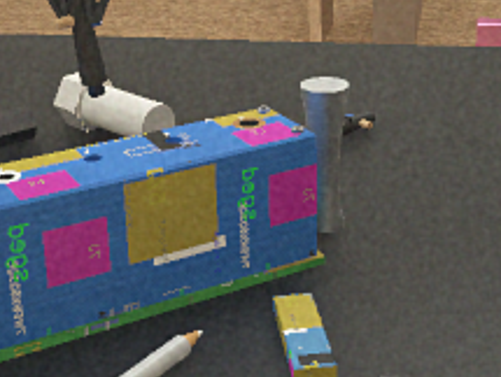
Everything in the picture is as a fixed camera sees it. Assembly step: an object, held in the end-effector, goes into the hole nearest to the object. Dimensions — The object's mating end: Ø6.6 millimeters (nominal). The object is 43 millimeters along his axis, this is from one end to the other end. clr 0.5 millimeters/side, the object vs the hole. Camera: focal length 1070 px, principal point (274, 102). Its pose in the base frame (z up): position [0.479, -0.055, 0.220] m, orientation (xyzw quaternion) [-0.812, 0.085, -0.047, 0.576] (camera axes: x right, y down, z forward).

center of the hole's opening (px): (93, 157)
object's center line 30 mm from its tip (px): (81, 21)
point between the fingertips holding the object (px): (80, 20)
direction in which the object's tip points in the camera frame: [0.13, 0.91, 0.40]
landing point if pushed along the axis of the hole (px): (102, 157)
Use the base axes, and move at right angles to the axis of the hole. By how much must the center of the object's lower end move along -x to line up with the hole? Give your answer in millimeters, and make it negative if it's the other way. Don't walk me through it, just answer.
3.6
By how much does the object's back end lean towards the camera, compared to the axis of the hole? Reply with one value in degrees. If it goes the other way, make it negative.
3
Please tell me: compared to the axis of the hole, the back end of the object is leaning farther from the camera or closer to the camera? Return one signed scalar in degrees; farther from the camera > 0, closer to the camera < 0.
-3
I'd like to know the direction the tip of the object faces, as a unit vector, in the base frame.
[0.12, 0.05, -0.99]
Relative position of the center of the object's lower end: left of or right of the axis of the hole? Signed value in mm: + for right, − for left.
3.6
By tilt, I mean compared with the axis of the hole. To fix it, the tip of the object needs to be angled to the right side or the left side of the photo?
It needs to be angled to the left side.
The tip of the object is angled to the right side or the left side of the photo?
It is angled to the right side.
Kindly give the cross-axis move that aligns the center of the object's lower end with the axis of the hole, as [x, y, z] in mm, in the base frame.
[-3.6, 0.8, 0.0]
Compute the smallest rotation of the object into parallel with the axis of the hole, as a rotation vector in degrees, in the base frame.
[-3, 7, 0]
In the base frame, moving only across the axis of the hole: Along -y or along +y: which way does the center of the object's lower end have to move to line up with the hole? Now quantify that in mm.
Unclear from this view: somewhere between 6.0 mm -y and 5.0 mm +y. I'd look again from closer, or from another side.
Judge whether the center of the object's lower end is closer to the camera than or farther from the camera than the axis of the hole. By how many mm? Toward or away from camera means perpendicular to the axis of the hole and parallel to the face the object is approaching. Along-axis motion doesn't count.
Hard to tell from this view: probably between 7.0 mm closer and 4.0 mm farther. A closer look or another angle would help.
